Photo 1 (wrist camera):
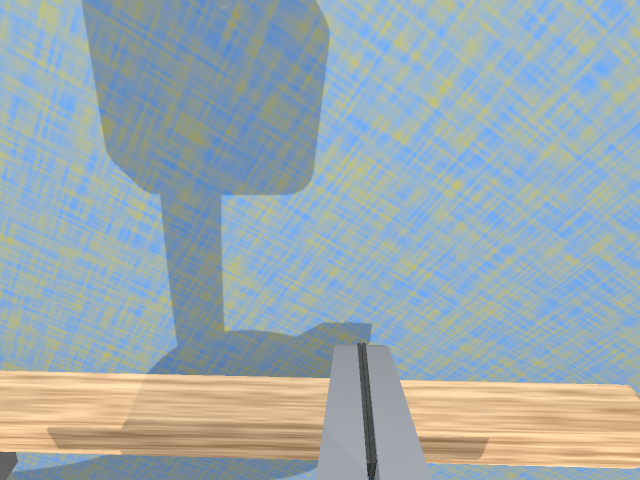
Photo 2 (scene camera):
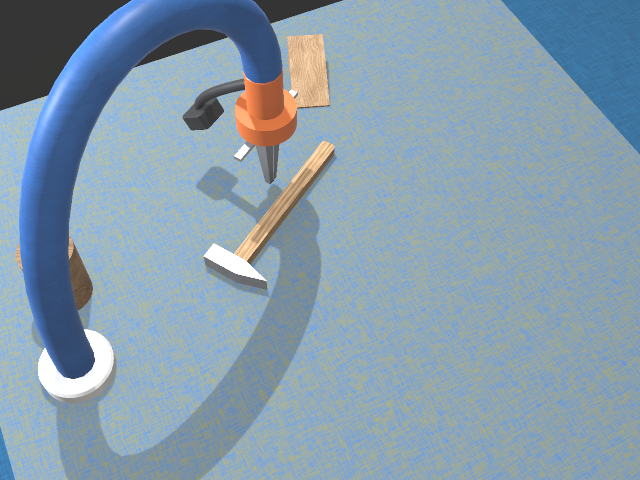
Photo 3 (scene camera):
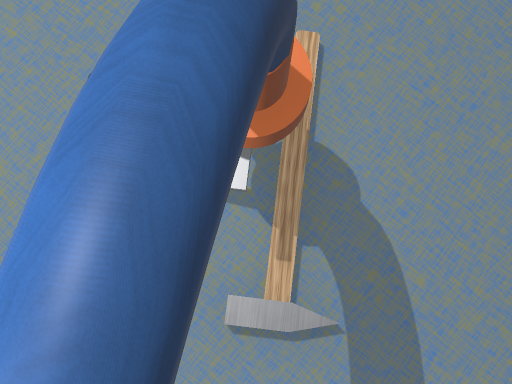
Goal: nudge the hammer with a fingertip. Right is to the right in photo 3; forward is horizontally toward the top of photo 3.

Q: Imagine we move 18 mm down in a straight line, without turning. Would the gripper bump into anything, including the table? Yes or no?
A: Yes
